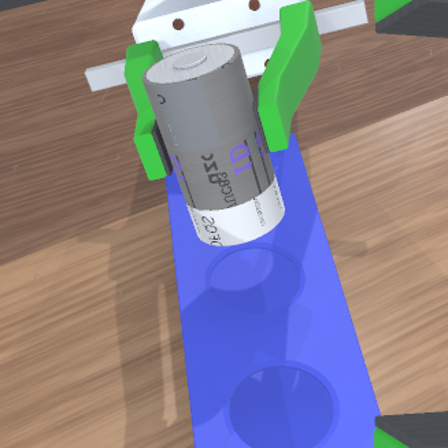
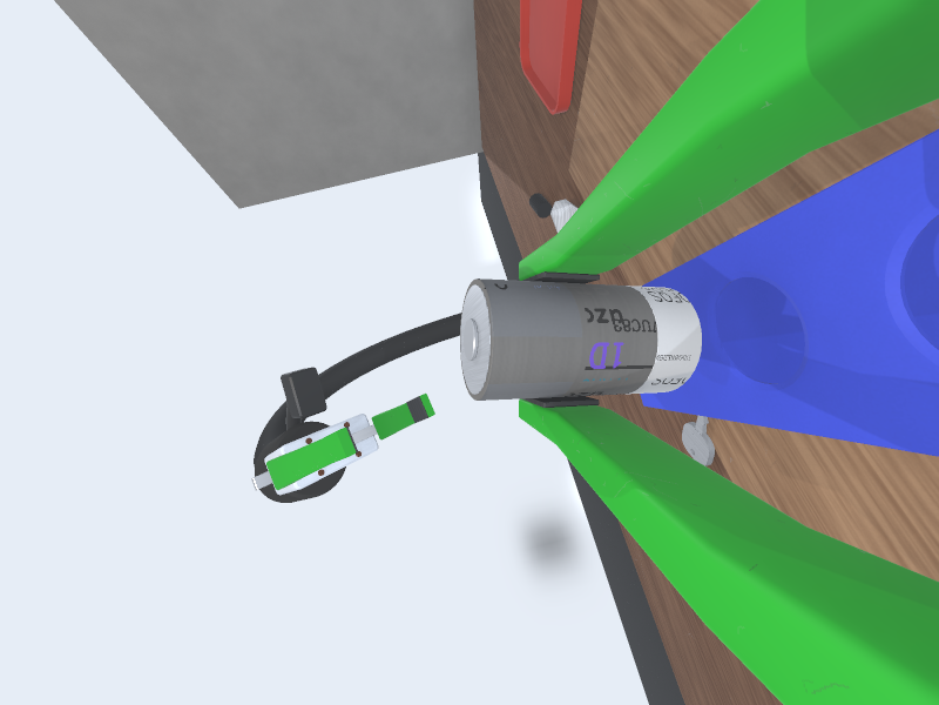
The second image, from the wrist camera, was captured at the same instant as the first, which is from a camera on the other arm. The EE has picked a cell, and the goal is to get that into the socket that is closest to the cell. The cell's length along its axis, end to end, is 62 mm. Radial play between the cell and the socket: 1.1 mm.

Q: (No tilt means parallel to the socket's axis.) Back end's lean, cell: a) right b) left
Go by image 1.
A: b
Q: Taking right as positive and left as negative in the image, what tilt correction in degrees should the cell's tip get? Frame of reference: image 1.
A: -14°
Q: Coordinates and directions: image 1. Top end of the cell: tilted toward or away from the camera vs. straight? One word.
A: away
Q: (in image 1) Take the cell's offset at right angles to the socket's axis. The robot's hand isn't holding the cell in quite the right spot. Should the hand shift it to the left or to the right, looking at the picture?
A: It should shift it to the right.
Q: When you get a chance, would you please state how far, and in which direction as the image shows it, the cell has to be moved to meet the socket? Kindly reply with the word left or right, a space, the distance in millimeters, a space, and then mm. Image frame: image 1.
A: right 4.8 mm
